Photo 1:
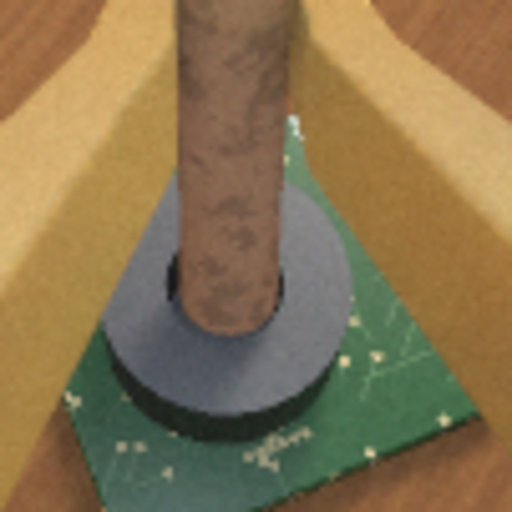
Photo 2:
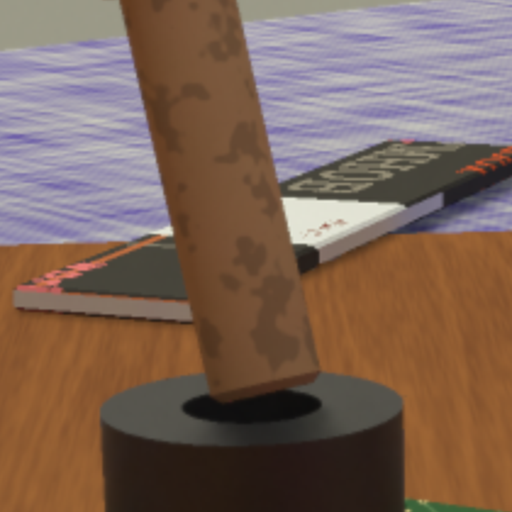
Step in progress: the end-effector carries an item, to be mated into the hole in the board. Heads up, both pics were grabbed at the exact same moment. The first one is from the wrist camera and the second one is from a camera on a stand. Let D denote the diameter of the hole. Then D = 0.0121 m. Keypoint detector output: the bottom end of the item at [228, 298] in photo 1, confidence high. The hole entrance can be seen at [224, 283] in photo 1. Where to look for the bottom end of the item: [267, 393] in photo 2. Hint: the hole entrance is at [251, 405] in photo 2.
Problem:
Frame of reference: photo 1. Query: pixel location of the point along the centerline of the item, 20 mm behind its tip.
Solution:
[230, 171]

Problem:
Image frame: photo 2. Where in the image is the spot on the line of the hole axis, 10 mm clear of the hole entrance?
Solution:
[247, 291]

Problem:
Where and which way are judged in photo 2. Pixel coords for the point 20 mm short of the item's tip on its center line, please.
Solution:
[215, 162]

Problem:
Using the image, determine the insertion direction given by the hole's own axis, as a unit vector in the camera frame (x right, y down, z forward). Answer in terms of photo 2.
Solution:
[0.02, 0.95, 0.31]

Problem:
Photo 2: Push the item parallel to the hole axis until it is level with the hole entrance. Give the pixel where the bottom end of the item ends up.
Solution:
[268, 409]

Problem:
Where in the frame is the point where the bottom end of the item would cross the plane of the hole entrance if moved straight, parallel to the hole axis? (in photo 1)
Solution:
[228, 302]

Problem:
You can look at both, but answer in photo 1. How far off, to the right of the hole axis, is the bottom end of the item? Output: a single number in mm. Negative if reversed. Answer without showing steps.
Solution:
0.5

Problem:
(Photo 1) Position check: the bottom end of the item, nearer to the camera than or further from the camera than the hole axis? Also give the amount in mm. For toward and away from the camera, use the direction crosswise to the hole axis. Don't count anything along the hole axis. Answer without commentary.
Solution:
1.9 mm nearer

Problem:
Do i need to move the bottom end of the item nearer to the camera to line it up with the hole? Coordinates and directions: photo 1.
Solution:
No

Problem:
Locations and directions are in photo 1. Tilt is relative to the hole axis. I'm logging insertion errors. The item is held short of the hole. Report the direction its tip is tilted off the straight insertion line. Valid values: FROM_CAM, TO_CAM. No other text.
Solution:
TO_CAM

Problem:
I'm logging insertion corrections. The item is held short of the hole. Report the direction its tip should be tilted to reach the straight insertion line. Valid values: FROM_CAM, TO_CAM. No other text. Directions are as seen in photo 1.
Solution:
FROM_CAM

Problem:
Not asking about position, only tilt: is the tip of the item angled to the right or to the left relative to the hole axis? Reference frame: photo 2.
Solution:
Right
